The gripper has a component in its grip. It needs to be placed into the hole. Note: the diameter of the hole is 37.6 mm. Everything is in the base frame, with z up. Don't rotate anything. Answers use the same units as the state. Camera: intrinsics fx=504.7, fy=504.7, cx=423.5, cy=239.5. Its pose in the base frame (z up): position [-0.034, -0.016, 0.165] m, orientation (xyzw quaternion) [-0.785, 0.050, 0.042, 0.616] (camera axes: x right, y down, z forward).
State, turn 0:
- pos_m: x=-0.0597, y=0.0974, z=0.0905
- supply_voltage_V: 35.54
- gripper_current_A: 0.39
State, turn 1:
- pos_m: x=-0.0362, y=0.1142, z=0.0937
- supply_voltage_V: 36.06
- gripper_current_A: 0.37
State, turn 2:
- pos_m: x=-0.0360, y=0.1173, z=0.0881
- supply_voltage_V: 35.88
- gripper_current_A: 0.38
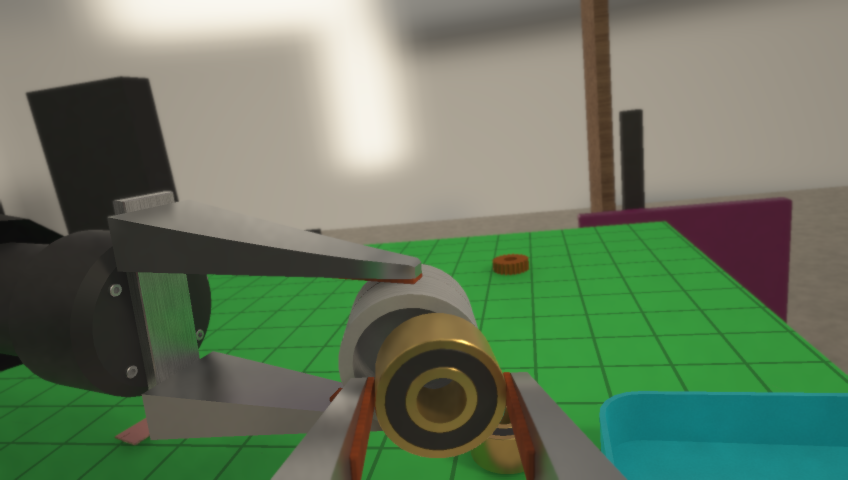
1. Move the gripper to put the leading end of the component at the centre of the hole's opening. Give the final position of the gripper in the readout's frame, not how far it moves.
x=-0.0430, y=0.1205, z=0.0890
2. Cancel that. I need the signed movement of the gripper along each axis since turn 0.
x=0.0237, y=0.0199, z=-0.0024
